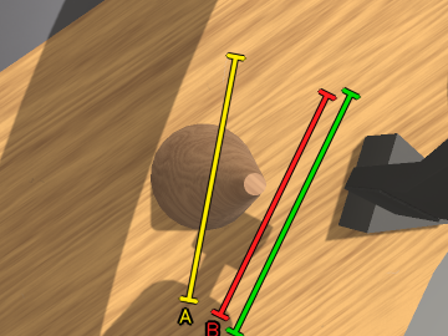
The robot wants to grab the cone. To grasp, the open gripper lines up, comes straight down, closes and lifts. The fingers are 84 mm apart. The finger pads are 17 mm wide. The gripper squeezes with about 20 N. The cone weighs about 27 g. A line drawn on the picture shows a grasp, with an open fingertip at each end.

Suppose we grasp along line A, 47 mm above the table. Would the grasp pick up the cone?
Yes.
